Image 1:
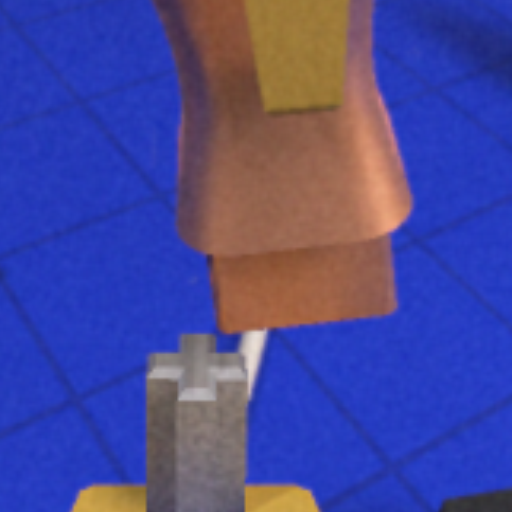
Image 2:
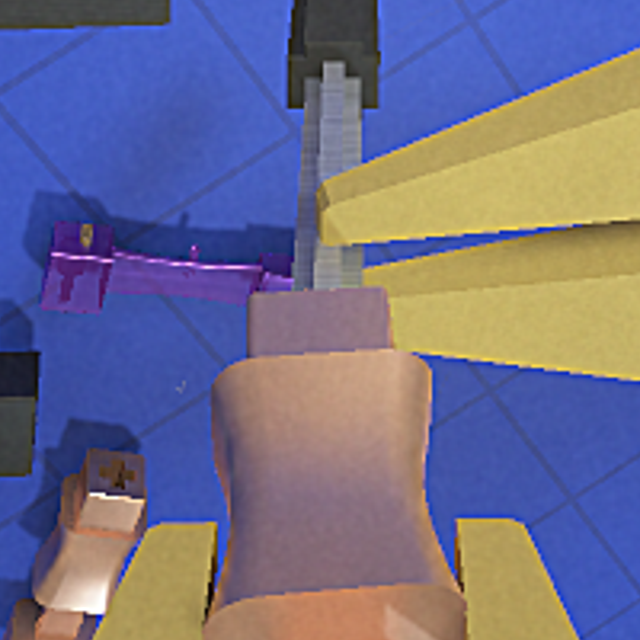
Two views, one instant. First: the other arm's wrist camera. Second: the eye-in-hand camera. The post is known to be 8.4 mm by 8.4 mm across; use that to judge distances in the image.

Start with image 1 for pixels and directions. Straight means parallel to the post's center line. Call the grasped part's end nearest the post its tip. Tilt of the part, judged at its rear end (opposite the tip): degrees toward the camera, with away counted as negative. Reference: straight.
5°

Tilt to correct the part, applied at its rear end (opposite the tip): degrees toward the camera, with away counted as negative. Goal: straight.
-5°

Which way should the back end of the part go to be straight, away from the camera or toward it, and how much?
Away from the camera, 5 degrees.

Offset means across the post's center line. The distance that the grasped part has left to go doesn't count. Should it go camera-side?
Yes.

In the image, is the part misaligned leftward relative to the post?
No

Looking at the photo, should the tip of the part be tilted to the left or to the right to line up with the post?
To the left.

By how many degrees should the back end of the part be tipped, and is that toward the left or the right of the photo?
8°, toward the right.

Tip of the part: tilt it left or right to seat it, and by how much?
Left by 8°
